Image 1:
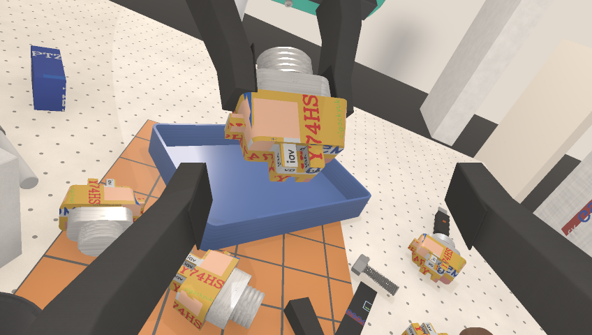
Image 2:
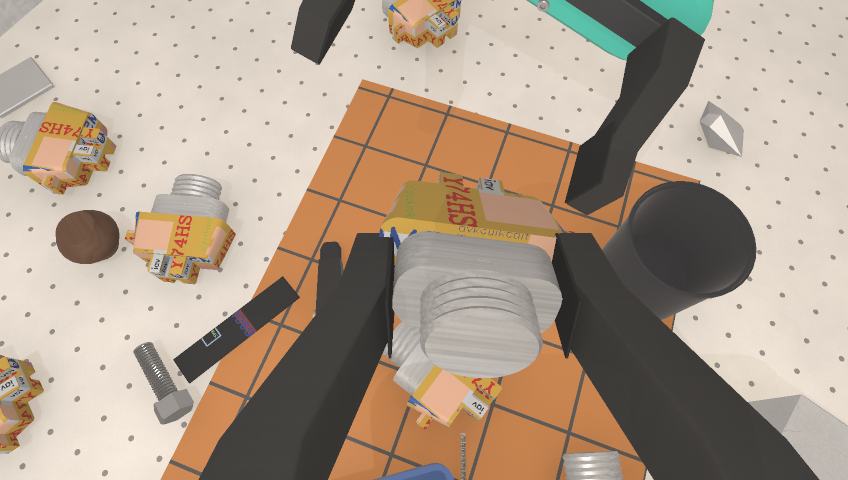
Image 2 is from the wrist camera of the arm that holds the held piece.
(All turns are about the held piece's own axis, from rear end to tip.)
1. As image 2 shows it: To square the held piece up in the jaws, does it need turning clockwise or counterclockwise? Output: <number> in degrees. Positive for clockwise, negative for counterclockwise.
-9
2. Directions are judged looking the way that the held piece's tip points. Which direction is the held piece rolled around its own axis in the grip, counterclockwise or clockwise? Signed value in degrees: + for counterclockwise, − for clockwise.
-9
